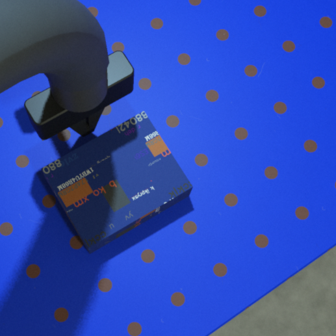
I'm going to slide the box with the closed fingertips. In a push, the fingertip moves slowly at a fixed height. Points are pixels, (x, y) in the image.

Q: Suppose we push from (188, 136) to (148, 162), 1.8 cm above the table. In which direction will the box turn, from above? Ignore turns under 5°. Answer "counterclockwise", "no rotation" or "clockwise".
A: no rotation
